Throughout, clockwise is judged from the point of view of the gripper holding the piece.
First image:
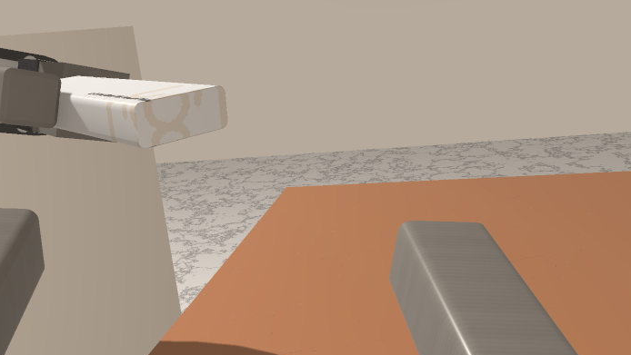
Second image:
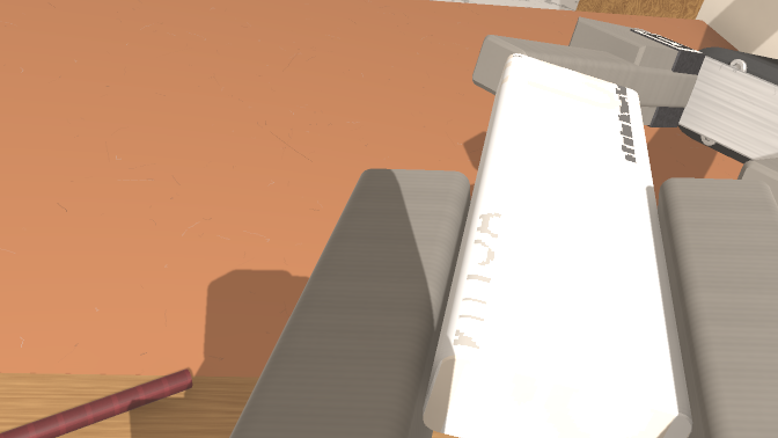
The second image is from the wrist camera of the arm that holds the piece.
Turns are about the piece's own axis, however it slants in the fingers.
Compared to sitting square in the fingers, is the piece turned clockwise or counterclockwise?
clockwise
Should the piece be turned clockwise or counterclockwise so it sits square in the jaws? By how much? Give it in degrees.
counterclockwise, 17 degrees
